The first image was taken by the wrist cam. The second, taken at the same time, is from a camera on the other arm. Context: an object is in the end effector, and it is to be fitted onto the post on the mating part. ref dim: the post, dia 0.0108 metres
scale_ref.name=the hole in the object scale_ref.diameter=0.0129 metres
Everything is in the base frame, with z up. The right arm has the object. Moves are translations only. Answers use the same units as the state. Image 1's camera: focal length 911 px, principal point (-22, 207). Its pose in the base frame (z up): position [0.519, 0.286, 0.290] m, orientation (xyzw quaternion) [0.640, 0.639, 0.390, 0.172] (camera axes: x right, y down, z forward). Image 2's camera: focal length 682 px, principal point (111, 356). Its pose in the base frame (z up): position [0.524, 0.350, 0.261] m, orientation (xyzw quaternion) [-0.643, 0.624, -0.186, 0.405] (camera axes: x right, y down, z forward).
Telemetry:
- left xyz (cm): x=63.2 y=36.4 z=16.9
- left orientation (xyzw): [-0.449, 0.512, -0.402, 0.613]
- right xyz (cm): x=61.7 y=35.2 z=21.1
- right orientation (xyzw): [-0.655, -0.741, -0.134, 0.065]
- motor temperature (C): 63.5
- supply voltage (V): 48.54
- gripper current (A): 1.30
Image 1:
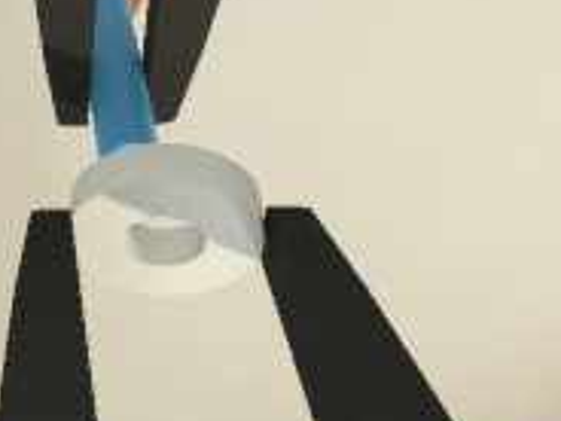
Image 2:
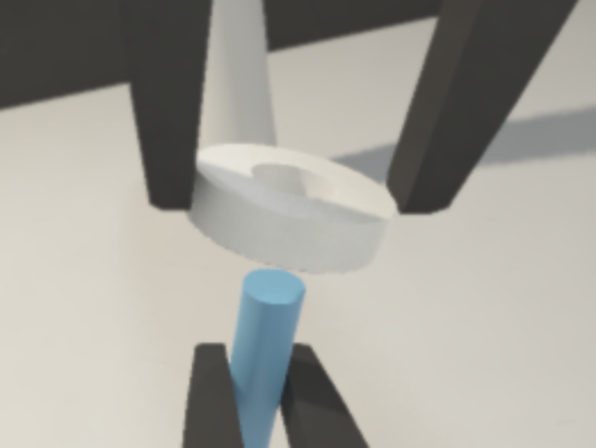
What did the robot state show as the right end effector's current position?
x=61.7 y=35.2 z=21.1
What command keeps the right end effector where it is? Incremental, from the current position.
x=0.0 y=0.0 z=0.0
